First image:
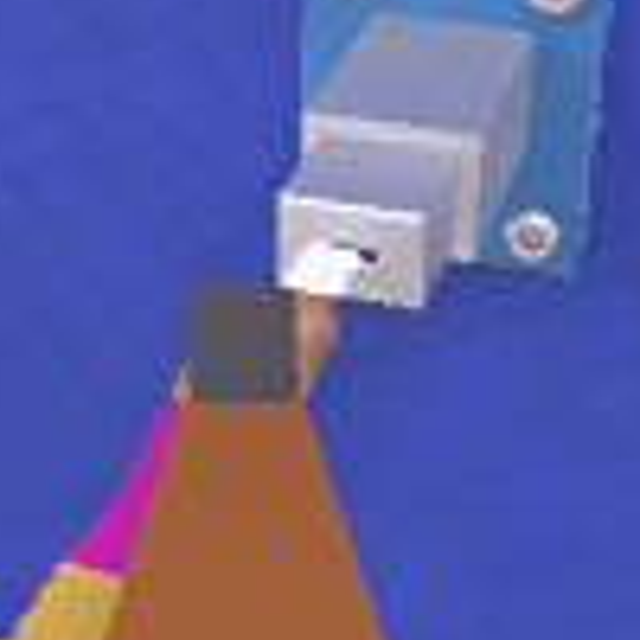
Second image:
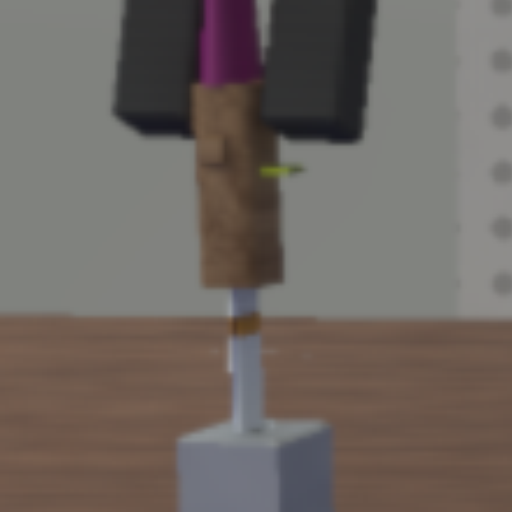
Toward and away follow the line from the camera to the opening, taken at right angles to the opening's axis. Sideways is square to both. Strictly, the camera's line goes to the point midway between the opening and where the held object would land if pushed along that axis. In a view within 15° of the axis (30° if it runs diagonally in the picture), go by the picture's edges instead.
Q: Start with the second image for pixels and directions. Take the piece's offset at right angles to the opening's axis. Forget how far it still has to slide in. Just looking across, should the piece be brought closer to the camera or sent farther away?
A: farther away
